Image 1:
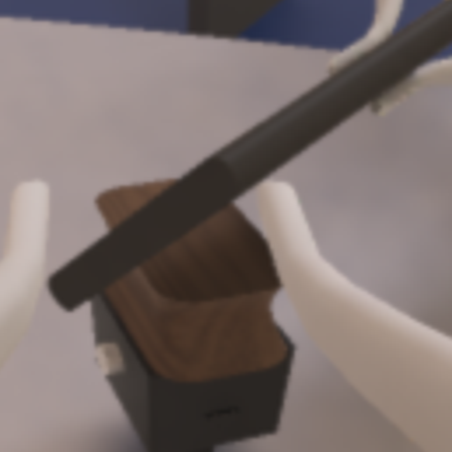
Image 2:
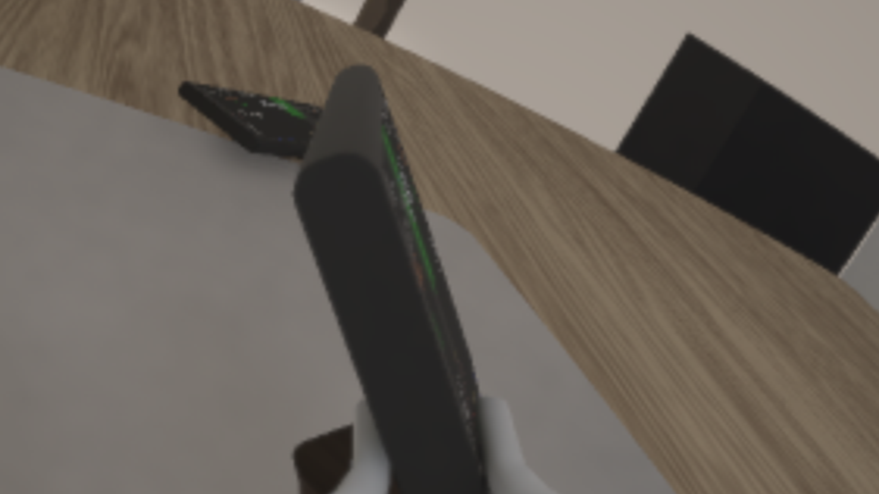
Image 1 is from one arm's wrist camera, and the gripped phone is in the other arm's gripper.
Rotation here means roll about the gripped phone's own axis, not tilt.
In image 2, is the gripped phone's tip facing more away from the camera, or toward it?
away
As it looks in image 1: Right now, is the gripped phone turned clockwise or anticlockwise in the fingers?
clockwise
